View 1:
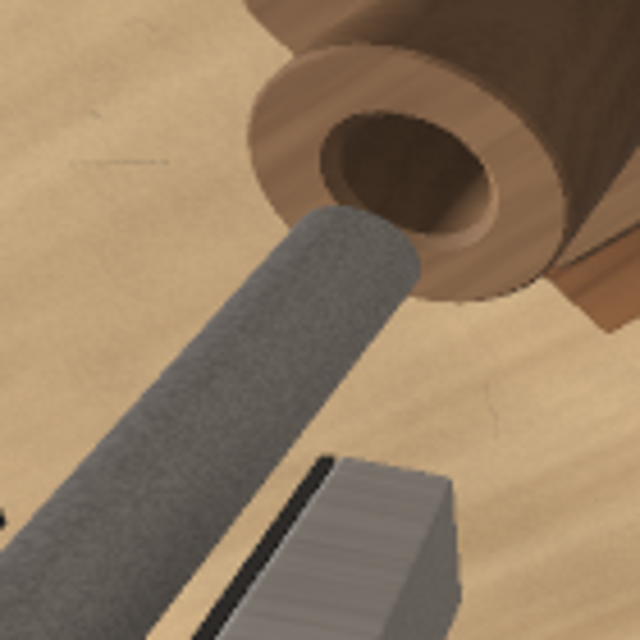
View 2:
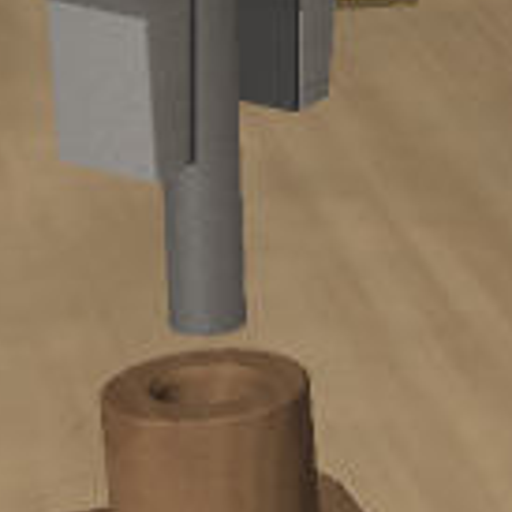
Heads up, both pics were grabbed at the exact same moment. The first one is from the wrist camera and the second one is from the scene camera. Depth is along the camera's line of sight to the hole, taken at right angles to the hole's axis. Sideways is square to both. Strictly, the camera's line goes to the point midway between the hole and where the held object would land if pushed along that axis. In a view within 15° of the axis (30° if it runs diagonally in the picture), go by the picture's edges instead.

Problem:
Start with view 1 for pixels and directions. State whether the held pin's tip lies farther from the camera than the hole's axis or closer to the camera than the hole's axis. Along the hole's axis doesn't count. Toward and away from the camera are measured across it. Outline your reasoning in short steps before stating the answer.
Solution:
View 1: leading end at (358, 253), hole at (409, 183)
View 2: leading end at (207, 322), hole at (204, 384)
Let g be the gap along the axis, d the offset away from view 1's camera, and s the offset to the right in view 1
s ≈ 0.6 mm
In view 1 it looks 5.8 mm out along the axis: 0.69 g + 0.72 d = 5.8
In view 2 it looks 6.6 mm out along the axis: 0.94 g - 0.32 d + 0.14 s = 6.6
Solving: g = 7.3 mm, d = 1.1 mm
=> Farther
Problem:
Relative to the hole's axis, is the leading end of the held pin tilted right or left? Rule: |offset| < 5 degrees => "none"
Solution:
none
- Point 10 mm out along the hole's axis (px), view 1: (336, 263)
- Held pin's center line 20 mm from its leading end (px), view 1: (183, 463)
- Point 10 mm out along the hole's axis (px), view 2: (196, 297)
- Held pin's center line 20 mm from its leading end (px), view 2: (200, 148)
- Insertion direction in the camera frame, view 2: [0.05, 0.97, 0.24]
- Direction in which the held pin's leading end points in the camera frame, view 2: [0.00, 0.96, 0.26]
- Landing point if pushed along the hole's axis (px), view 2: (213, 385)
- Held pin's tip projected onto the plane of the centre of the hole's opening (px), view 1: (410, 195)
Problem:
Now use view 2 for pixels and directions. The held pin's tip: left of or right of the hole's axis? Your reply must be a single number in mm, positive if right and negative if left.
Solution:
0.9
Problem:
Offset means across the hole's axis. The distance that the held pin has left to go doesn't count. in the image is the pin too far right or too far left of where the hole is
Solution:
too far right
